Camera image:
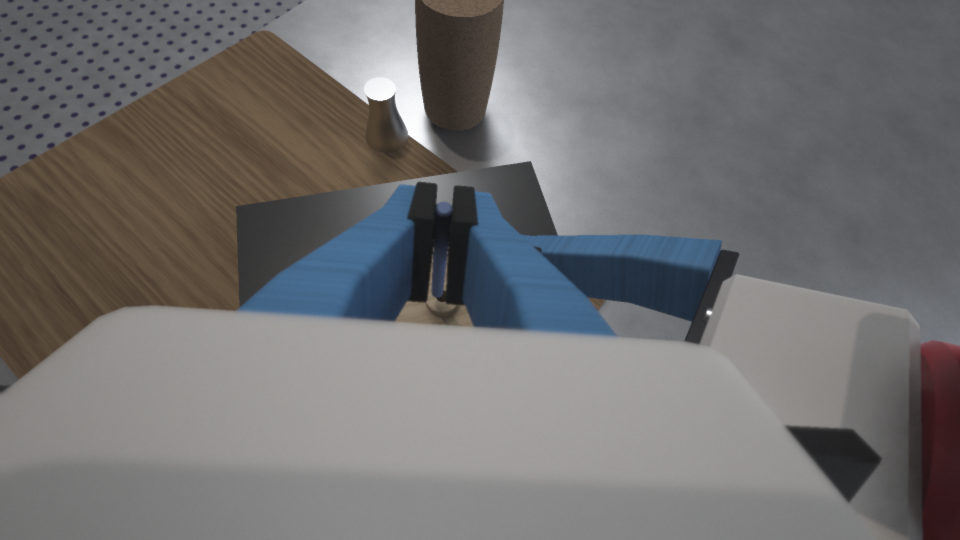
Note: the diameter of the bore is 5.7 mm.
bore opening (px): [442, 296]
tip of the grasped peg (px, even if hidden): [437, 292]
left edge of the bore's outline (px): [435, 296]
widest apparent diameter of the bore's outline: 13 px
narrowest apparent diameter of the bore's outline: 12 px
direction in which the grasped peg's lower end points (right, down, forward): [-0.12, 0.41, 0.90]
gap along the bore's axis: 7.0 mm
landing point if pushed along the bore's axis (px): [437, 298]
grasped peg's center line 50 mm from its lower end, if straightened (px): [436, 233]
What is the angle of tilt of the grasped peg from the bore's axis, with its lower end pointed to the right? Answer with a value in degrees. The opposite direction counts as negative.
-2
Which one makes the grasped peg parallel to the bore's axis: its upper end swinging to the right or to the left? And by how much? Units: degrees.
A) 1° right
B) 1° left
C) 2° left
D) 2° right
C
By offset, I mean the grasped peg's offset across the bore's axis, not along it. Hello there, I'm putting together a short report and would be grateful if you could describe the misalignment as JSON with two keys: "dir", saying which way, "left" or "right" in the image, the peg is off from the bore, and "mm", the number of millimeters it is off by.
{"dir": "left", "mm": 2.2}
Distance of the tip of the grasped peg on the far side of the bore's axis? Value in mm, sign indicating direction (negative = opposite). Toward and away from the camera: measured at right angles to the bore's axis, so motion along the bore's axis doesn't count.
-1.3
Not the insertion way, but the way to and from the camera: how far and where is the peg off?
1.3 mm too close to the camera
